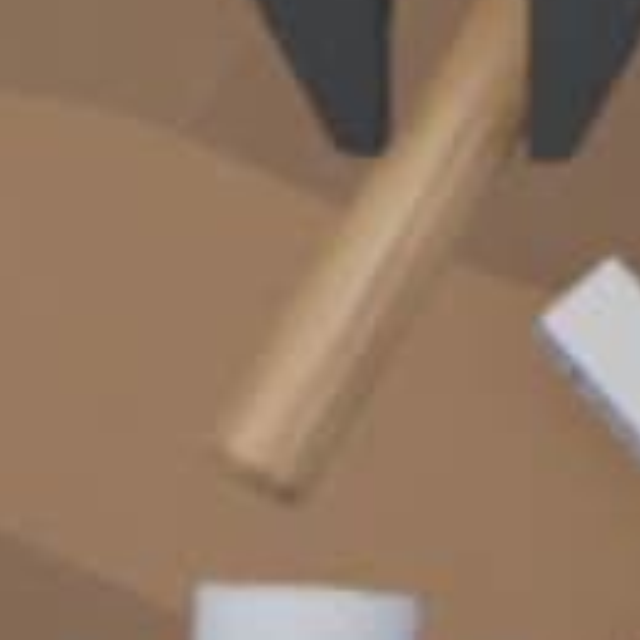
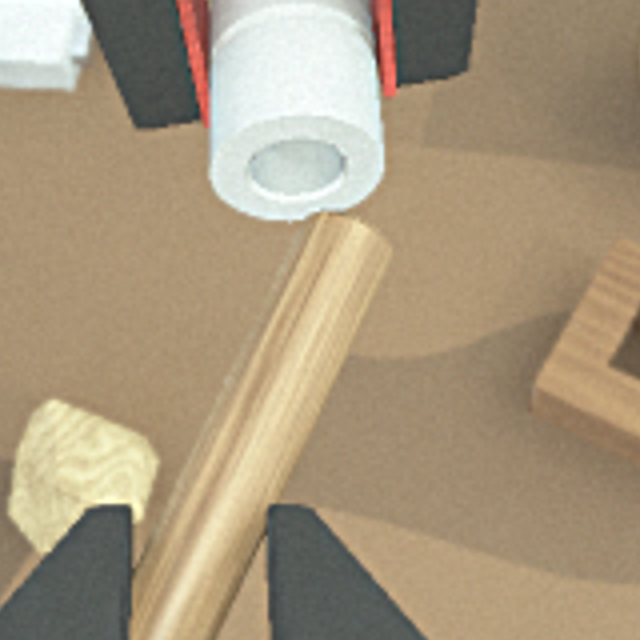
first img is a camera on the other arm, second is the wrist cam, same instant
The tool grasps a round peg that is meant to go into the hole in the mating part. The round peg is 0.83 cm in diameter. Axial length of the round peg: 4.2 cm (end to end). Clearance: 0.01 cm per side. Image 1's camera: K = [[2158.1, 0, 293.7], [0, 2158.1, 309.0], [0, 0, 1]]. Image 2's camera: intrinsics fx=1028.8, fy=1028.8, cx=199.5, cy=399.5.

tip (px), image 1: [250, 483]
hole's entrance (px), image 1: [307, 592]
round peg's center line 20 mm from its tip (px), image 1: [389, 251]
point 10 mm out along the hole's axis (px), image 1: [315, 454]
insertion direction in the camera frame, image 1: [-0.06, 0.99, -0.09]
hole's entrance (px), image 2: [296, 171]
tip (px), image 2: [352, 230]
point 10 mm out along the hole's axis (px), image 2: [301, 266]
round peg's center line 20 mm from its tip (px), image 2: [254, 435]
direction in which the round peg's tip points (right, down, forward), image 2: [0.43, -0.88, 0.20]
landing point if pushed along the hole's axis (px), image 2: [346, 159]
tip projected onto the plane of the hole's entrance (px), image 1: [243, 589]

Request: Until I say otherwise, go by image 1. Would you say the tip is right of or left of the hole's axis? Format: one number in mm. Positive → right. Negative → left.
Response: -5

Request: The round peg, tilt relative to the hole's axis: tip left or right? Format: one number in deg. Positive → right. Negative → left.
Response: -27

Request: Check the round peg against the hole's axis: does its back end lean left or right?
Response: right

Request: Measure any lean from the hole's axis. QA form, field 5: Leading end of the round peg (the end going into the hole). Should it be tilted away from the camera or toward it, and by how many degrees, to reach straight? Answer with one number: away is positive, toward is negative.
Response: 6°

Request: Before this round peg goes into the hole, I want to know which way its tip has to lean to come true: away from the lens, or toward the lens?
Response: Away from the lens
